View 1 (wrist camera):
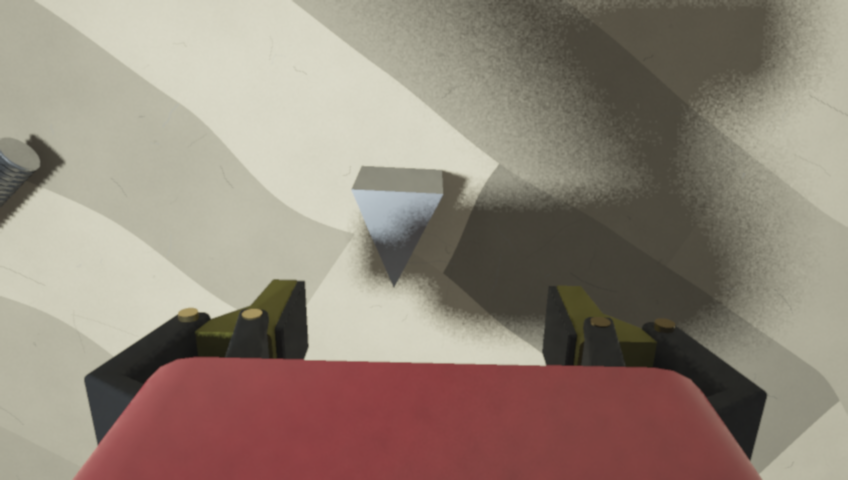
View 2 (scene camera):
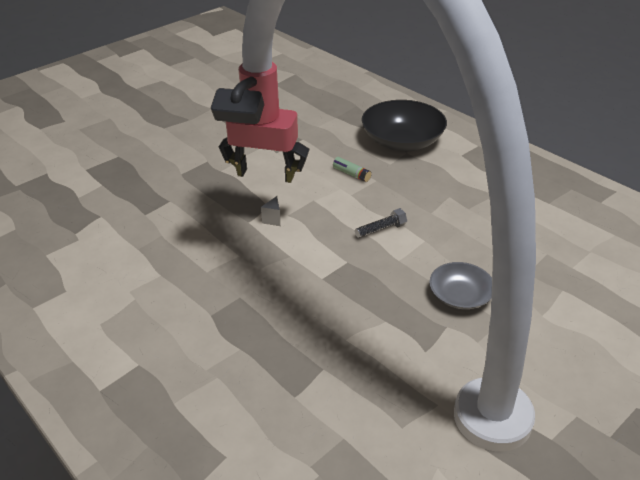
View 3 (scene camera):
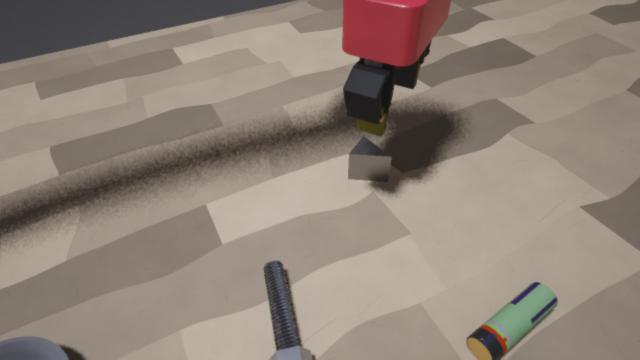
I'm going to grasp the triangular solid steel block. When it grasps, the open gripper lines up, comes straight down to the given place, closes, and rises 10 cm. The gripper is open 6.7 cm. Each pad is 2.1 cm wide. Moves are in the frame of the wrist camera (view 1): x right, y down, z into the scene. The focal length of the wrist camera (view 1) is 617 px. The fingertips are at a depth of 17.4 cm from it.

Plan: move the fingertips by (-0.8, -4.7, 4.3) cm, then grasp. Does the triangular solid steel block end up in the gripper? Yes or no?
Yes
